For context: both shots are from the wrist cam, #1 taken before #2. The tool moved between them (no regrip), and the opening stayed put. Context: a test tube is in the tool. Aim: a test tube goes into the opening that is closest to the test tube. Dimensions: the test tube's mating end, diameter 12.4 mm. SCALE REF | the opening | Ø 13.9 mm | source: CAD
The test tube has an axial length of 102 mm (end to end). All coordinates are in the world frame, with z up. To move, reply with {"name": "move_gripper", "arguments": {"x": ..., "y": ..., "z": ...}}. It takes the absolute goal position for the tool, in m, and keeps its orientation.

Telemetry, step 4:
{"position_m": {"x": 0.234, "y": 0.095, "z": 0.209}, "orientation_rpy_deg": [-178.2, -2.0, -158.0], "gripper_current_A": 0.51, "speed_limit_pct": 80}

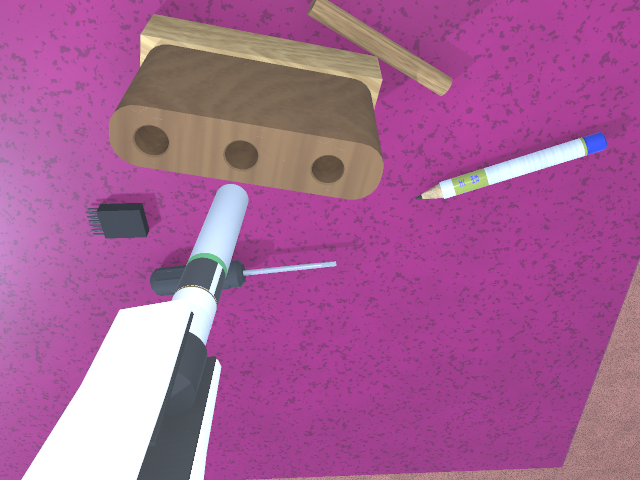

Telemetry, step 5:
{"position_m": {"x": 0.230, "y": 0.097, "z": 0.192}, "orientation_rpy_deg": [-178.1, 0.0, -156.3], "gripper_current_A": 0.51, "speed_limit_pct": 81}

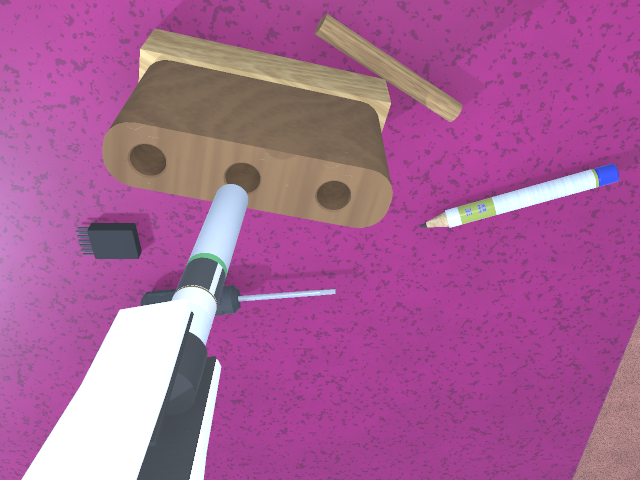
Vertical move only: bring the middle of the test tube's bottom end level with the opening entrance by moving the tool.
{"name": "move_gripper", "arguments": {"x": 0.230, "y": 0.097, "z": 0.179}}
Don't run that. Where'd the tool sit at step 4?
{"x": 0.234, "y": 0.095, "z": 0.209}
